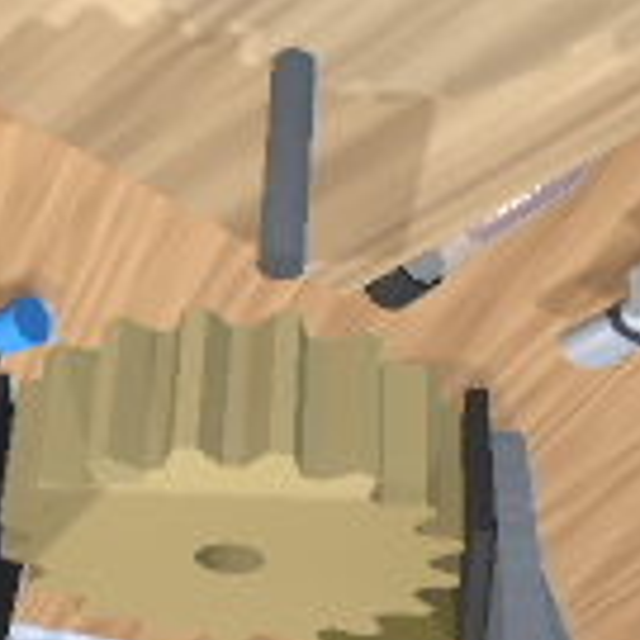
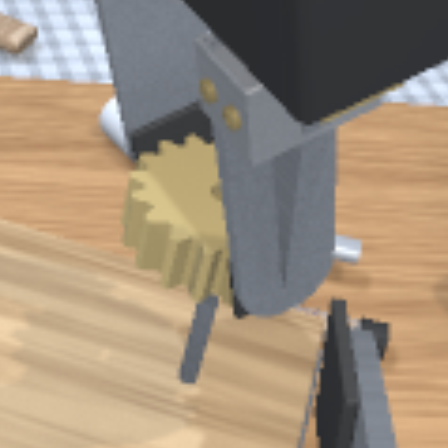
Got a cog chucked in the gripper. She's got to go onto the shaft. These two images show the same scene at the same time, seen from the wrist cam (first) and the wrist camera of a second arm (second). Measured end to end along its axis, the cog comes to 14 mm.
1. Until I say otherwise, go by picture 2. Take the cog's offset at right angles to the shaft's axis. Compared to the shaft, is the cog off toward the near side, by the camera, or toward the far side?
Toward the near side, 6 mm.
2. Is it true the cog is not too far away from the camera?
Yes
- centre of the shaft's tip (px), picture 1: (280, 267)
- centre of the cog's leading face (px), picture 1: (239, 427)
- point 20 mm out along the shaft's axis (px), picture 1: (269, 432)
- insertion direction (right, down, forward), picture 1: [0.07, -0.83, 0.55]
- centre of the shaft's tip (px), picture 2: (209, 298)
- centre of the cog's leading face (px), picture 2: (212, 240)
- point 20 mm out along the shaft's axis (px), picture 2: (225, 236)
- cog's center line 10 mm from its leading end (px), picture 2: (221, 206)
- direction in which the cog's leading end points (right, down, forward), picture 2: [-0.13, 0.75, 0.64]
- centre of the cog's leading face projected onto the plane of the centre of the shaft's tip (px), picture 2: (194, 310)
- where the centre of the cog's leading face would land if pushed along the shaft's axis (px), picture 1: (253, 235)
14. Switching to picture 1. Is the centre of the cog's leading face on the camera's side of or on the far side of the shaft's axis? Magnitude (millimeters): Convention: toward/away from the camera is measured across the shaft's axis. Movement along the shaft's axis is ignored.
camera's side, 6 mm
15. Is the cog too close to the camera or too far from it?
Too close
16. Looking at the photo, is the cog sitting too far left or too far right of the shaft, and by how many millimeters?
Too far left, 3 mm
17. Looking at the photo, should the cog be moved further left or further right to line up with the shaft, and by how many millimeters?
Further right, 3 mm
